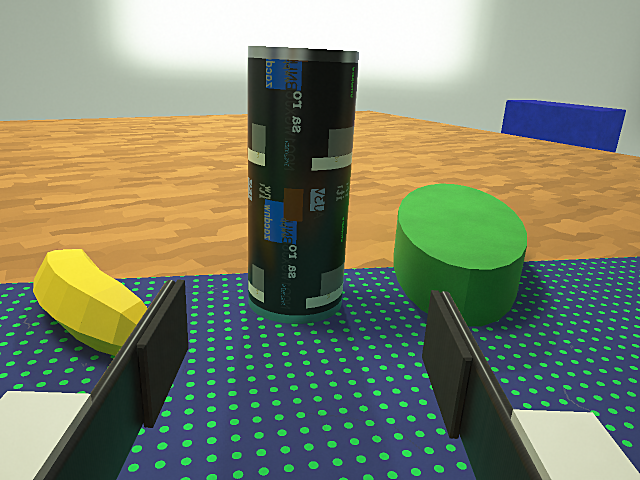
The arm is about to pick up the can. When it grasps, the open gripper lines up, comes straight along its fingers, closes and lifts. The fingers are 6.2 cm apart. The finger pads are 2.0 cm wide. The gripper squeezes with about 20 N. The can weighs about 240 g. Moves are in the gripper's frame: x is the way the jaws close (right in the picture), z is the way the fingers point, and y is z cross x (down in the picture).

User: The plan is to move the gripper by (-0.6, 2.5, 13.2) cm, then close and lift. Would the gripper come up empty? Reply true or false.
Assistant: false

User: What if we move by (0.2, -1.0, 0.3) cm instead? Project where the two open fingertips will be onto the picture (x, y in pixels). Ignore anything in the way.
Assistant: (198, 274) and (437, 284)

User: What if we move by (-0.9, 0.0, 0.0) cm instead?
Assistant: (151, 313) and (390, 322)

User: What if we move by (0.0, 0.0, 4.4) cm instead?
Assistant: (219, 251) and (399, 258)

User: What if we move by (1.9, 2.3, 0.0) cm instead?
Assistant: (259, 390) and (483, 398)
